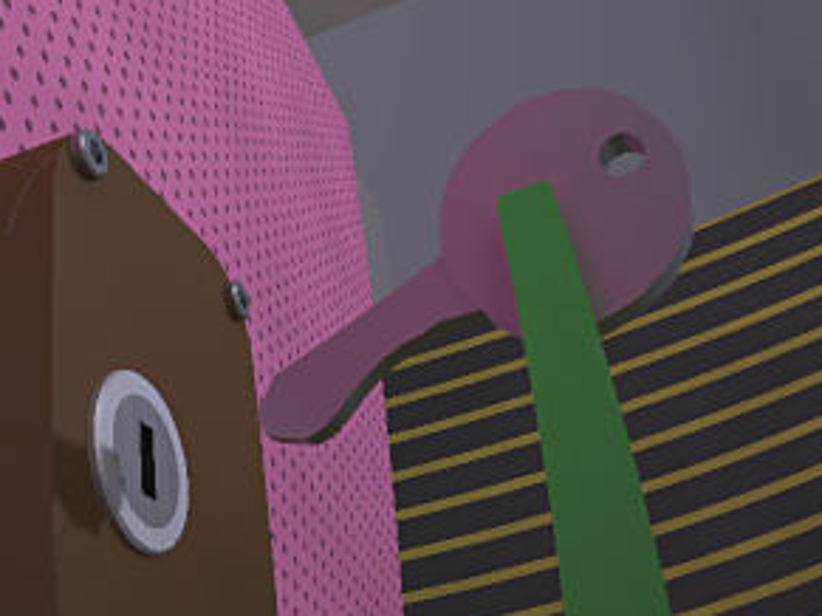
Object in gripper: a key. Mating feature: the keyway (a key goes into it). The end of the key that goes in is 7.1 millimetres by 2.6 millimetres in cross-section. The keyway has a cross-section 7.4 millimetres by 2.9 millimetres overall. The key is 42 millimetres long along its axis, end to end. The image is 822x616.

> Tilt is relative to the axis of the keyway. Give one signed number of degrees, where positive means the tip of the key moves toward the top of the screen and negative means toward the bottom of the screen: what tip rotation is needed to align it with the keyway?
19.1
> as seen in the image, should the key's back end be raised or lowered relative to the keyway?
it should be lowered.
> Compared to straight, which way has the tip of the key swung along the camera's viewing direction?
Toward the camera
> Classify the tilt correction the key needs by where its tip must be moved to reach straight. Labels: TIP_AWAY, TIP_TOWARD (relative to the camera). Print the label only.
TIP_AWAY
